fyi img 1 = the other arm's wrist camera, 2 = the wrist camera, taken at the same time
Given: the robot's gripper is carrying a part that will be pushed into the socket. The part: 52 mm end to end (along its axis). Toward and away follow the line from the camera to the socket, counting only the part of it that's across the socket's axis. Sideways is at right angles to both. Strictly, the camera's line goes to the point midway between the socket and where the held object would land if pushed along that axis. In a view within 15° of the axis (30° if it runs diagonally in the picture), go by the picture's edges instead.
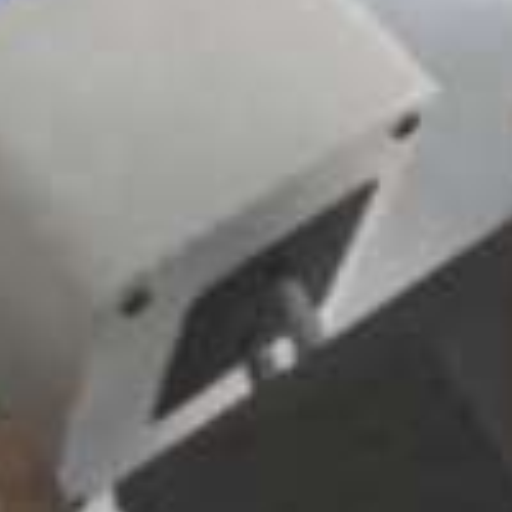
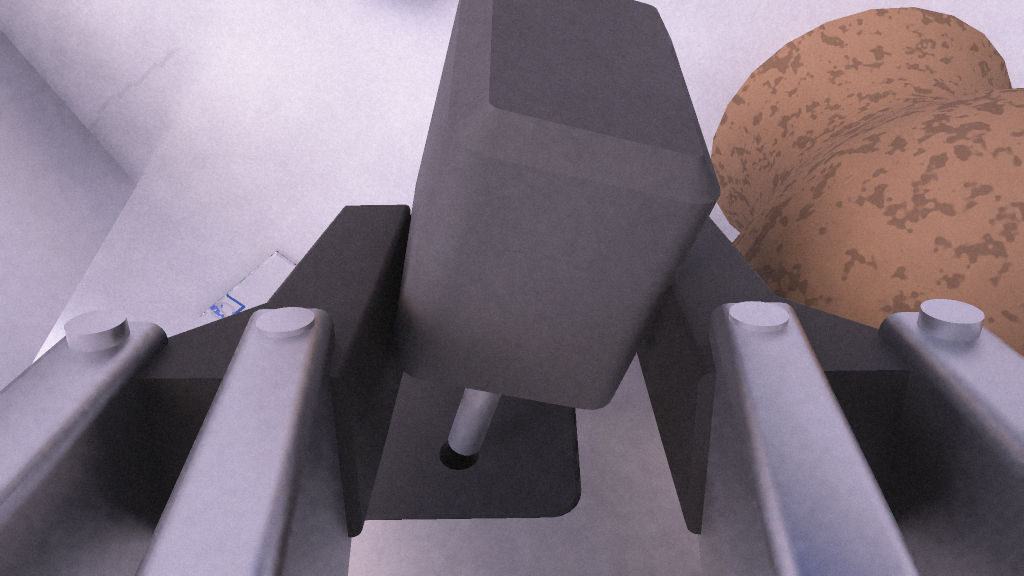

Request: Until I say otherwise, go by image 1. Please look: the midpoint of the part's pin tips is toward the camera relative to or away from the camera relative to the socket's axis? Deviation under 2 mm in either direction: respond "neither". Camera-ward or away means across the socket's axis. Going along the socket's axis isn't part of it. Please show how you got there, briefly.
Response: Image 1: tip at (269, 321), socket at (259, 306)
Image 2: tip at (466, 388), socket at (462, 398)
Let g be the gap along the axis, d the offset away from image 1's camera, and s the offset to the right in image 1
s ≈ -0.4 mm
In image 1 it looks 2.3 mm out along the axis: 0.97 g + 0.26 d = 2.3
In image 2 it looks 1.2 mm out along the axis: 0.66 g + 0.71 d - 0.25 s = 1.2
Solving: g = 2.6 mm, d = -0.9 mm
So: neither
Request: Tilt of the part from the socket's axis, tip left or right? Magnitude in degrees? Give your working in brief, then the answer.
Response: Tip at (269, 321)
10 mm back along its center line: (300, 388)
If it were straight, that would be at (320, 379)
The difference has a component of 20.7 px left
At about 7.99 px/mm, that's 20.7 / 7.99 = 2.6 mm
Its tail end leans asin(2.6 / 10) = 15° that way, so its tip points right
So: Right, 15°
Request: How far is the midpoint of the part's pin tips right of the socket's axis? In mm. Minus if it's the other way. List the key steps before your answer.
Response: Tip at (269, 321), socket at (259, 306)
Gap along the axis ≈ 2.5 mm
Pushed straight in, it lands at (256, 307)
Its miss has a component of 3.3 px left
Scale that way ≈ 7.87 px/mm
Offset = 3.3 / 7.87 = 0.4 mm
So: -0.4
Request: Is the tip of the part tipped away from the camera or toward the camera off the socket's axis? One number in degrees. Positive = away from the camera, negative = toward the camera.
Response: 7
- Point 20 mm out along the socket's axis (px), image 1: (362, 421)
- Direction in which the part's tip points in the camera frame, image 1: [-0.33, -0.85, 0.41]
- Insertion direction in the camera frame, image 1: [-0.59, -0.73, 0.34]
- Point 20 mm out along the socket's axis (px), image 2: (452, 291)
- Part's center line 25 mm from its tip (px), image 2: (514, 251)
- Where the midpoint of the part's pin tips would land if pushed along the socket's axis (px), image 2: (467, 400)
